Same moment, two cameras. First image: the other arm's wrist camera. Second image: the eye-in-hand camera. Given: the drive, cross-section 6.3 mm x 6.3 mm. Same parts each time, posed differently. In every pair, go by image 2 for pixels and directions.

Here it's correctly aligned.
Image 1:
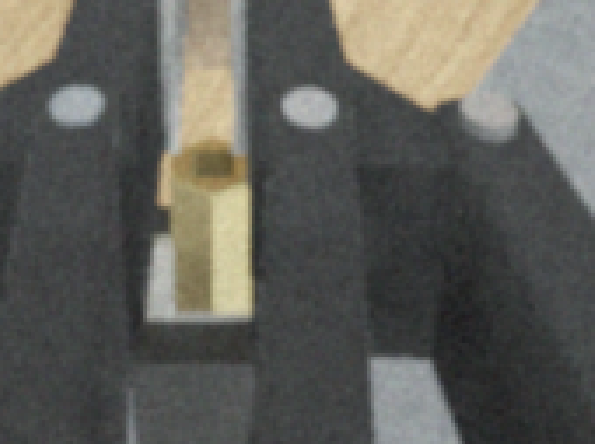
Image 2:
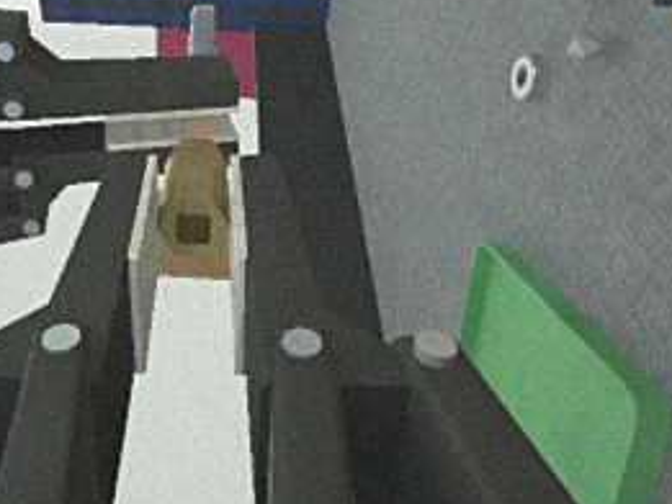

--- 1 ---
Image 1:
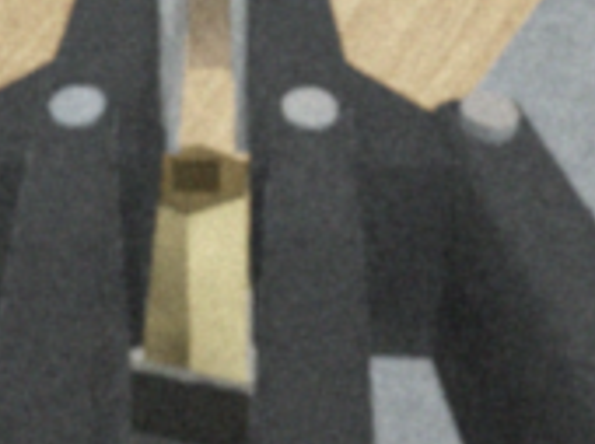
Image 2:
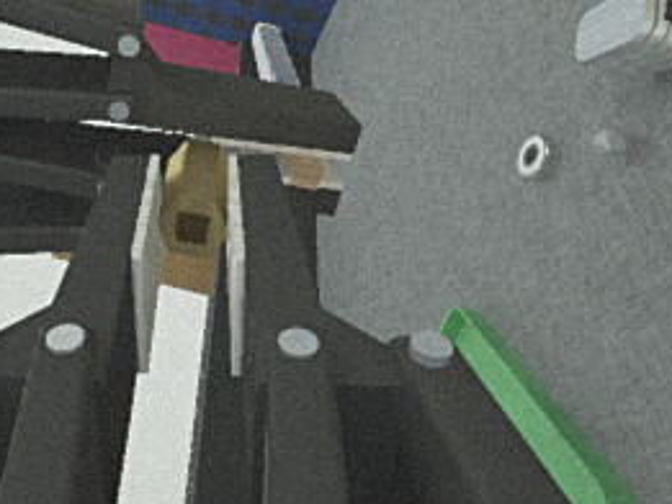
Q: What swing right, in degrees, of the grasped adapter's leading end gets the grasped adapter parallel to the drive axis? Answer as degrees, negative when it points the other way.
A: -2.0
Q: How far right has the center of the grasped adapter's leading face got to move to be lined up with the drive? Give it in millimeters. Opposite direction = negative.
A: 25
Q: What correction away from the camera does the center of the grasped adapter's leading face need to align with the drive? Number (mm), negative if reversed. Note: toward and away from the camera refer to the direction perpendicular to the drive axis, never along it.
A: 7
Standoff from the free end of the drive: 1 mm
